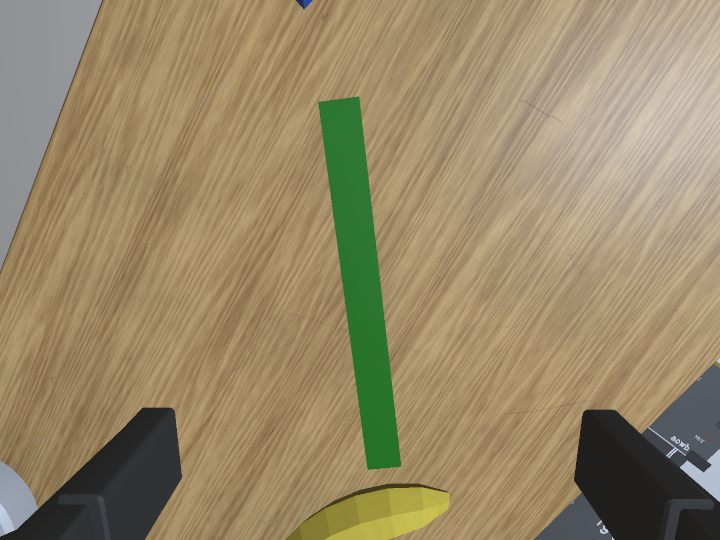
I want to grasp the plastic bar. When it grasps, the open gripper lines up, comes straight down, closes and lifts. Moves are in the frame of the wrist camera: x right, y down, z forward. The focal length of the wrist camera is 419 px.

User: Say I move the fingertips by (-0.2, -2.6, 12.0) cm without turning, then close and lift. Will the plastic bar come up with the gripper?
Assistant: Yes.

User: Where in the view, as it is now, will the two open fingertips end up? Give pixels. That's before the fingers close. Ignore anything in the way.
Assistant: (275, 297) and (453, 298)

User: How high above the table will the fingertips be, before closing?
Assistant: 0.6 cm
